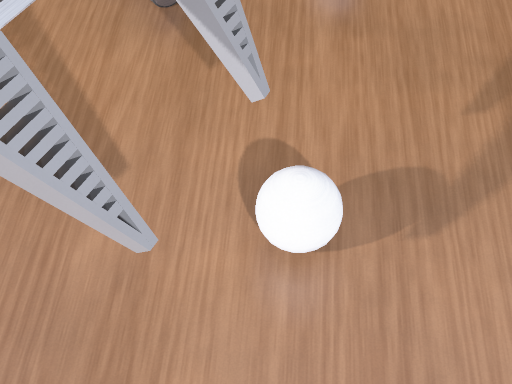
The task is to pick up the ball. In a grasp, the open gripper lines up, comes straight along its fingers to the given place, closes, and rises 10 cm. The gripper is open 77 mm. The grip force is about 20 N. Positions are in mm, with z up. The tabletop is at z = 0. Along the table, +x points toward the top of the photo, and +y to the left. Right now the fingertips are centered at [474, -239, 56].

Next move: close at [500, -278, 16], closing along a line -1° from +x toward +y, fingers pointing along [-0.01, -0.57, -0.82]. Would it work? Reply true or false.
true
